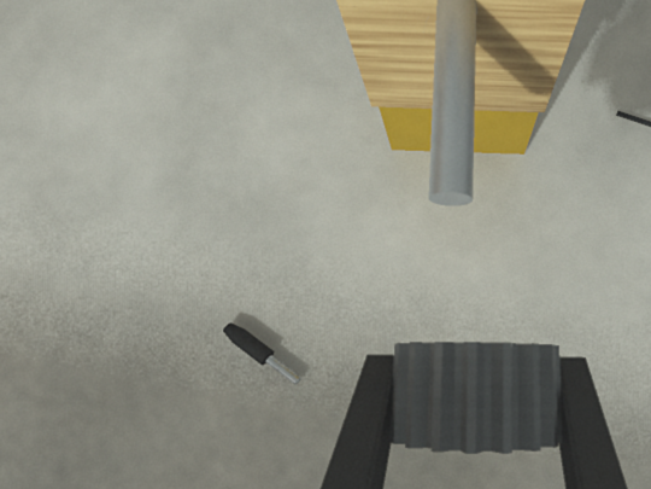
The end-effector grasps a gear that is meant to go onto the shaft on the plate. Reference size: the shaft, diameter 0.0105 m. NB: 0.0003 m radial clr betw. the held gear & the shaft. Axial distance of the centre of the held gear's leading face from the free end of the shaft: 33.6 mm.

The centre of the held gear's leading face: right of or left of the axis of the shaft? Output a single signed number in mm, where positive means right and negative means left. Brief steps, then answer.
Leading end at [476, 345], shaft at [450, 199]
Gap along the axis ≈ 33.6 mm
Pushed straight on, it lands at [479, 197]
Its miss has a component of 28.5 px right
Scale that way ≈ 4.24 px/mm
Offset = 28.5 / 4.24 = 6.7 mm
=> 6.7
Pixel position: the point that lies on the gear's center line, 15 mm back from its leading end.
[475, 418]
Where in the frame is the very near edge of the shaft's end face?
[450, 192]
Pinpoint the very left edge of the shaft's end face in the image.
[428, 198]
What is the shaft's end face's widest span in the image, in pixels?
44 px
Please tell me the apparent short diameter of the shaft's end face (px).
14 px
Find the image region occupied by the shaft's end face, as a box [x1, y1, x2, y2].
[428, 192, 472, 206]
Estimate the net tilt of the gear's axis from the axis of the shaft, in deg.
0 deg
